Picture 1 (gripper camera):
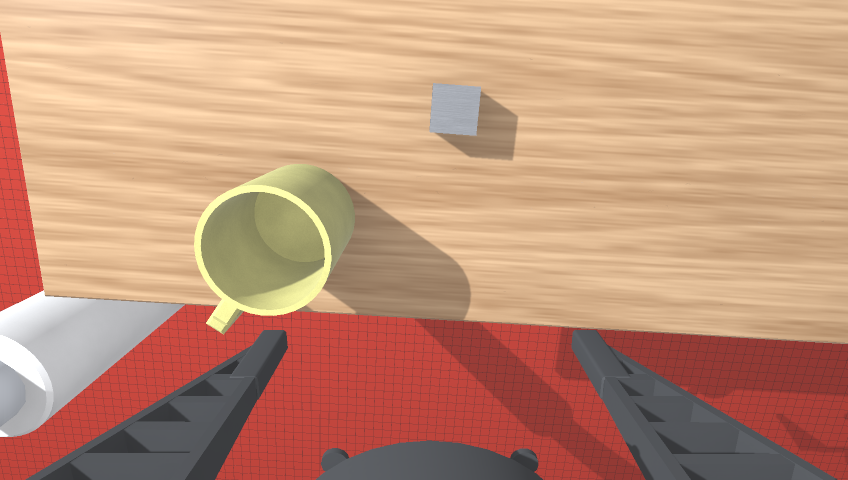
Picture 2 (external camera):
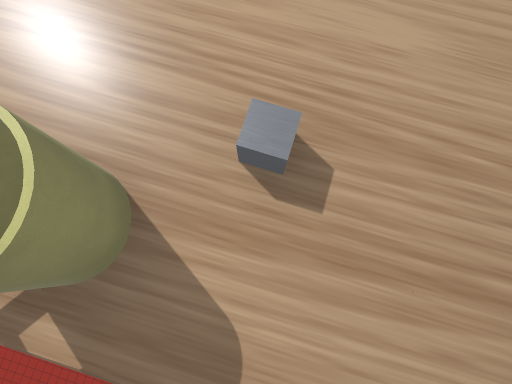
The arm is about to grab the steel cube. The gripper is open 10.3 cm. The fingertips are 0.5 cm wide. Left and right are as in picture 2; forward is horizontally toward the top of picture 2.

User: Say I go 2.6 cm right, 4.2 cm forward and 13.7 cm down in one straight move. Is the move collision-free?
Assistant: Yes
